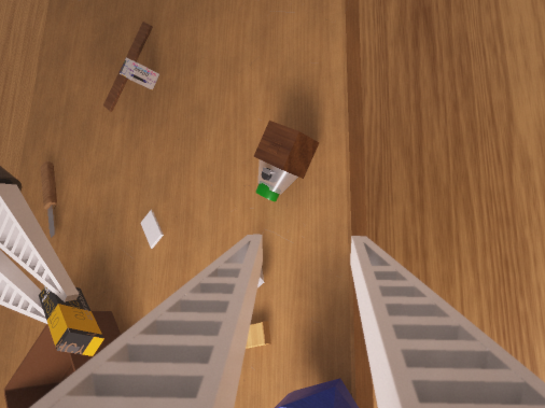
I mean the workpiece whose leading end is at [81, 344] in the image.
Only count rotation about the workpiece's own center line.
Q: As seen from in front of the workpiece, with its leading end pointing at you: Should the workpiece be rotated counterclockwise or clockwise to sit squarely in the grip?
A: counterclockwise
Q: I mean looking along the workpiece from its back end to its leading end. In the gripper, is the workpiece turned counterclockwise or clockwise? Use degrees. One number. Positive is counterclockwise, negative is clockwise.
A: 10
